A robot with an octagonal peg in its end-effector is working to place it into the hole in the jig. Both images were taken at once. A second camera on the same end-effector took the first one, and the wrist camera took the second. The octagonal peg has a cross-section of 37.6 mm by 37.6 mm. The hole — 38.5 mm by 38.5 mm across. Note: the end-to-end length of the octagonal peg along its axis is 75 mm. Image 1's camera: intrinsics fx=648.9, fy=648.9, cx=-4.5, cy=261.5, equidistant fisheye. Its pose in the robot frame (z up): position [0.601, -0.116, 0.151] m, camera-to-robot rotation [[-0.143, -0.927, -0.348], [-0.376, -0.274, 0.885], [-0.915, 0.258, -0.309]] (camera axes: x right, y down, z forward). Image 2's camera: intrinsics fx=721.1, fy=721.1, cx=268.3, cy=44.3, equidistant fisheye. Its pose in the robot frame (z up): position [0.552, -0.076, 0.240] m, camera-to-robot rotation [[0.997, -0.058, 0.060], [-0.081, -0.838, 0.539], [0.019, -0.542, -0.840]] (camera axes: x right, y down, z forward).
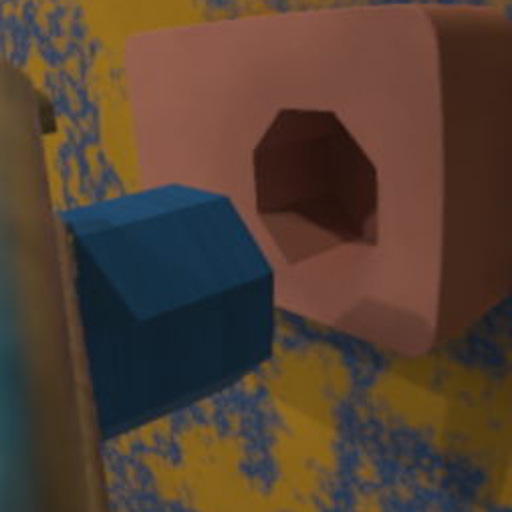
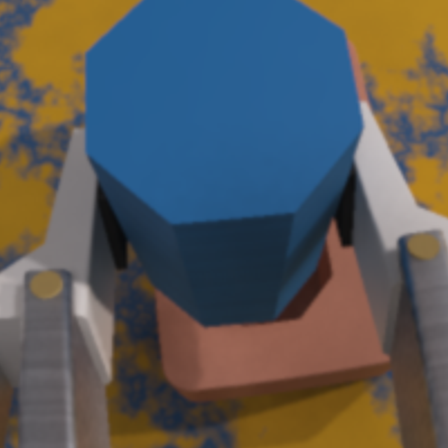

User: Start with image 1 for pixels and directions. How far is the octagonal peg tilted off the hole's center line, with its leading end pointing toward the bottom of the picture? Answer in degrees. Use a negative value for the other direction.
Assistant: 0.3
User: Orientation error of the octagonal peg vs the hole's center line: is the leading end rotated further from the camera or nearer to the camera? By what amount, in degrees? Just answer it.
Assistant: 0.6 deg further
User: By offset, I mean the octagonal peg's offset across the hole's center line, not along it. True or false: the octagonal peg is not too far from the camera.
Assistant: True
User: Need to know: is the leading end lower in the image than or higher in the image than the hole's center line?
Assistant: lower
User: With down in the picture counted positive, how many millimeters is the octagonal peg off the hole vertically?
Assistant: 10.8 mm
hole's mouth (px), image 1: (311, 193)
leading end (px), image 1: (204, 285)
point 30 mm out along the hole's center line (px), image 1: (214, 223)
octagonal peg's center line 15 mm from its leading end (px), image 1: (140, 307)
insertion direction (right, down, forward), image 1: [0.92, -0.26, 0.31]
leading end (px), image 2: (230, 245)
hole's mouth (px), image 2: (262, 258)
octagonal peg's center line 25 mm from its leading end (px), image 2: (227, 210)
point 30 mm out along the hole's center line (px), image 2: (263, 225)
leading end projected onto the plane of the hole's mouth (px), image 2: (234, 285)
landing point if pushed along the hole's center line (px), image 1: (335, 236)
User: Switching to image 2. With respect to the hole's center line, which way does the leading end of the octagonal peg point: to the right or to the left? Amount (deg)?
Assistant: 0.6 deg left
